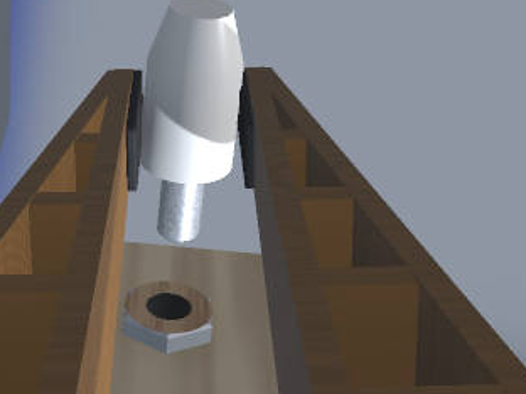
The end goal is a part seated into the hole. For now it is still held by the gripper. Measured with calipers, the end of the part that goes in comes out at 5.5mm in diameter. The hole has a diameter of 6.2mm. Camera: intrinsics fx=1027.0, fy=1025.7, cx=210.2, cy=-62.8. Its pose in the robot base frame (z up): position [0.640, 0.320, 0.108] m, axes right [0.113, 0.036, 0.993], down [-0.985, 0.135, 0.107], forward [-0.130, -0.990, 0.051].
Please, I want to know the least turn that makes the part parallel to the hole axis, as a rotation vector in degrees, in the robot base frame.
[0, -1, -3]
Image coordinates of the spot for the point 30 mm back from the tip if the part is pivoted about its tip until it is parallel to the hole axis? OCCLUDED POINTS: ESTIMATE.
(203, 16)
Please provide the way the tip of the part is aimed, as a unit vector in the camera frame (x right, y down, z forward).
[-0.10, 0.95, 0.28]
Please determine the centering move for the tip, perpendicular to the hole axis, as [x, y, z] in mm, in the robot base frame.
[0.0, 0.0, 0.0]
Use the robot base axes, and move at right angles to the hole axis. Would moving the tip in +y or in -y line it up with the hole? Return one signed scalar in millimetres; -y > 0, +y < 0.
0.0
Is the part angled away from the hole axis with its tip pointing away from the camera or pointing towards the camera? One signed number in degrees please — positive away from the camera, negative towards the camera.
+3
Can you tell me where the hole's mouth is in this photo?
(168, 306)
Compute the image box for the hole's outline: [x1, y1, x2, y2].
[145, 293, 191, 320]
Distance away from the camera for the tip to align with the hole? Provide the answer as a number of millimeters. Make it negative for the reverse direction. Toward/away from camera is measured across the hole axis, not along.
0.0
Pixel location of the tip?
(177, 234)
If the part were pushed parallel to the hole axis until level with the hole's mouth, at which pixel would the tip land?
(168, 306)
